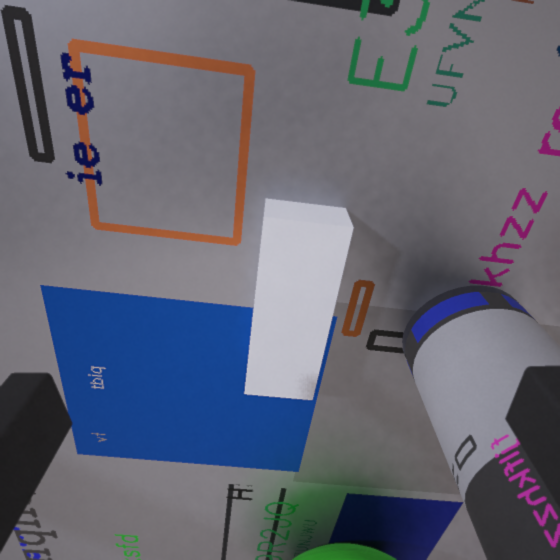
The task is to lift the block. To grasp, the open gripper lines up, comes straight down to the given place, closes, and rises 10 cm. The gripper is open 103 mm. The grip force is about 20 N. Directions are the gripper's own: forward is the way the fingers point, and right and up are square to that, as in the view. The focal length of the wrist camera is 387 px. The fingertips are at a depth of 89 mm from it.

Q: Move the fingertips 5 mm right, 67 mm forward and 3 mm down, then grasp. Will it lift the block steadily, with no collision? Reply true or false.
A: true

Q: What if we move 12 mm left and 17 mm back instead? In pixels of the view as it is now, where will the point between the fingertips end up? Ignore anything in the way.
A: (224, 465)

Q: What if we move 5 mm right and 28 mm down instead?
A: (305, 471)

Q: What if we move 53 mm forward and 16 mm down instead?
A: (285, 317)

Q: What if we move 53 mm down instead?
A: (288, 522)
